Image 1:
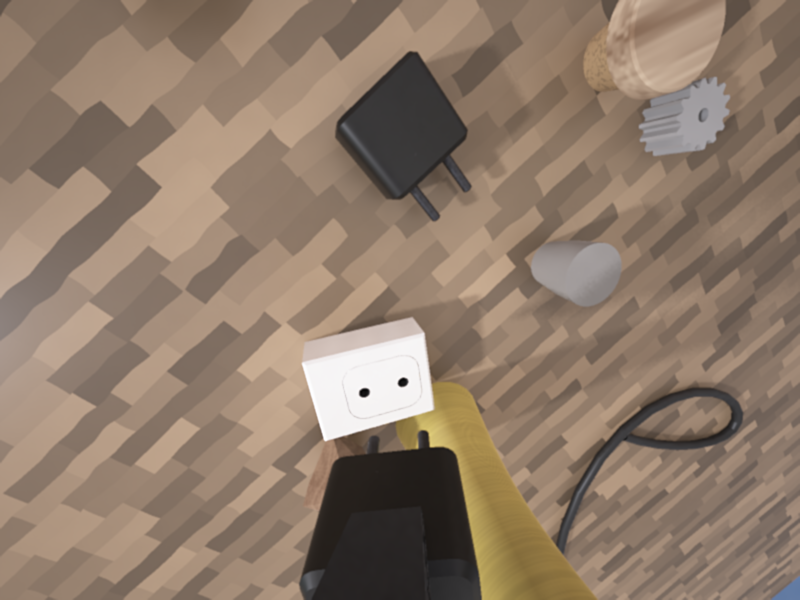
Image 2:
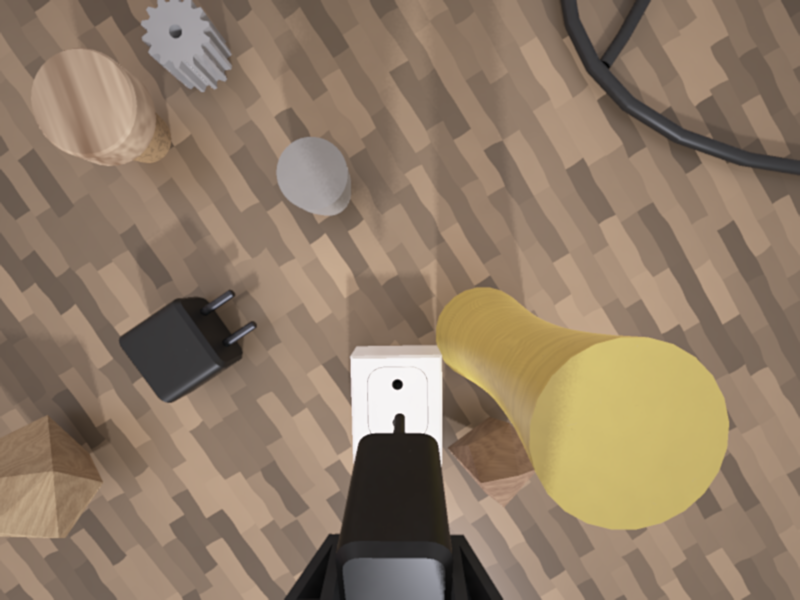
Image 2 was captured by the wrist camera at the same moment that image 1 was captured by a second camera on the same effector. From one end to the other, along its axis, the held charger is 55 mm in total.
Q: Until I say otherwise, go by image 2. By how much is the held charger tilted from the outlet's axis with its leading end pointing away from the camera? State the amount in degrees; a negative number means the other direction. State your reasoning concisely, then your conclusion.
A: If it were straight, the held charger would be seen about 27° from end-on
It's seen about 42° from end-on
Its back end leans 42 - 27 = 15° farther from the camera, so its leading end points closer to the camera
Answer: -15
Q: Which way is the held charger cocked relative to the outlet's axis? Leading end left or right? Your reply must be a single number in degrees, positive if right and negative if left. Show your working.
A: Leading end at (400,437)
50 mm back along its center line: (395,590)
If it were straight, that would be at (400,546)
The difference has a component of 4.2 px left
At about 4.29 px/mm, that's 4.2 / 4.29 = 1.0 mm
Its back end leans asin(1.0 / 50) = 1° that way, so its leading end points right
Answer: 1
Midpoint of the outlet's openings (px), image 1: (383,387)
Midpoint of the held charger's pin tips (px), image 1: (398,436)
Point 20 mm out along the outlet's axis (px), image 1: (392,413)
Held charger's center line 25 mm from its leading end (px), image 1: (396,494)
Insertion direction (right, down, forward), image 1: [-0.23, -0.30, 0.93]
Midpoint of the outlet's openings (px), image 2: (397,403)
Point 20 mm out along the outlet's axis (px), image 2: (397,422)
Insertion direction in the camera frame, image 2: [0.00, -0.08, 1.00]
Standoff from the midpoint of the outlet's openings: 32.1 mm
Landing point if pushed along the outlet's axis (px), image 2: (400,404)
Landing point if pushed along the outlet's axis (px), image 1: (383,389)
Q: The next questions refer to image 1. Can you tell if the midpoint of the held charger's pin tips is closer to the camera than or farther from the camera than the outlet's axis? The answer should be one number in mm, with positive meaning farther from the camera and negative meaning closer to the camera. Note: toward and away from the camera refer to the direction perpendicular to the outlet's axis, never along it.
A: 1.2
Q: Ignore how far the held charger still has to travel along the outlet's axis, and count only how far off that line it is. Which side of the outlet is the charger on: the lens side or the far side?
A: the far side
